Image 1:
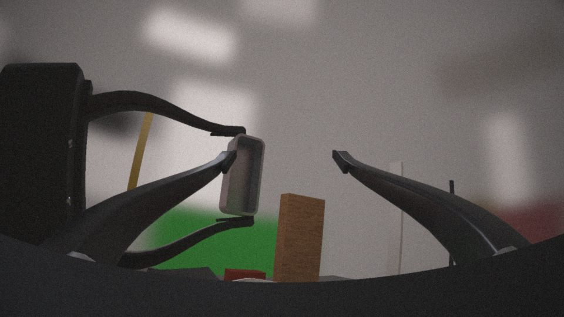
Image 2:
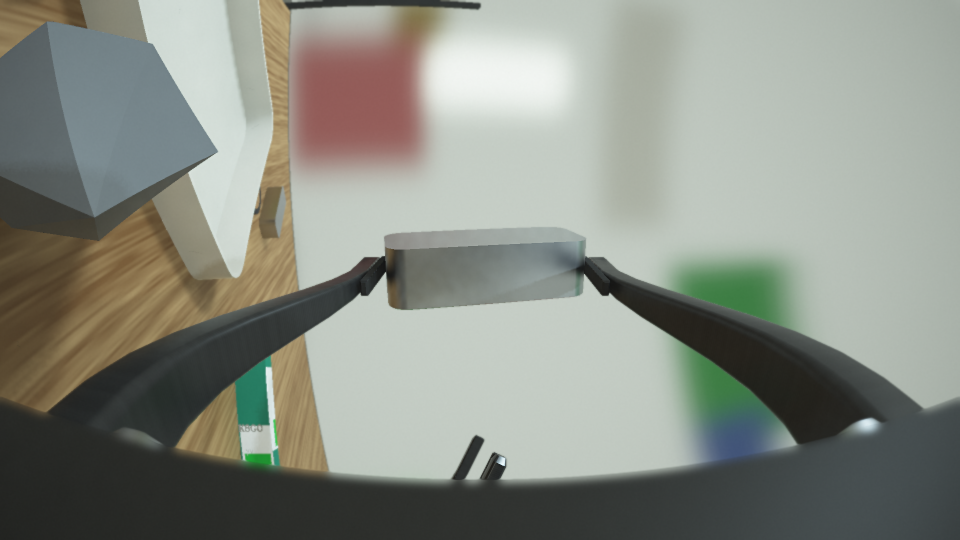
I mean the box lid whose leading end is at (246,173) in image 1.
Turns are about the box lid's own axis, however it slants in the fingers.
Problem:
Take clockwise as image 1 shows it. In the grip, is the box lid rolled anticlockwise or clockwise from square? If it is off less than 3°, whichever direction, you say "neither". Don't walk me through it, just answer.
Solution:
clockwise
